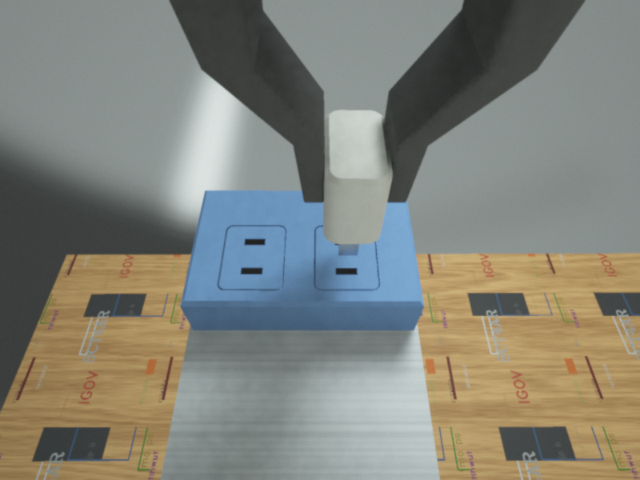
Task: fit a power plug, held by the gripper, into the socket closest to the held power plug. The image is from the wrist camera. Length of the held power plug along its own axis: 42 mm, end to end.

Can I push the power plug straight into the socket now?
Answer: Yes. It's lined up and straight, so push it straight in.

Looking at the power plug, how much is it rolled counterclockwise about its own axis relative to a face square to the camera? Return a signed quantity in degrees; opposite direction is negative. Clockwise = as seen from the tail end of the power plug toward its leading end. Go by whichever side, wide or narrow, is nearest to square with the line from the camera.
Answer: 7

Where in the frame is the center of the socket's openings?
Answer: x=345, y=256

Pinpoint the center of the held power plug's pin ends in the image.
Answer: x=347, y=238

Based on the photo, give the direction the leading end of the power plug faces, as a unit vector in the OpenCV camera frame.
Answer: [-0.01, 0.59, 0.81]

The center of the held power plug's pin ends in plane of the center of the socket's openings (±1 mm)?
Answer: No

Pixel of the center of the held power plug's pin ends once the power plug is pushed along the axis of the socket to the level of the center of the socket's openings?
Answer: x=345, y=257

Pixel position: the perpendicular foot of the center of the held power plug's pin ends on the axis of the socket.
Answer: x=347, y=238
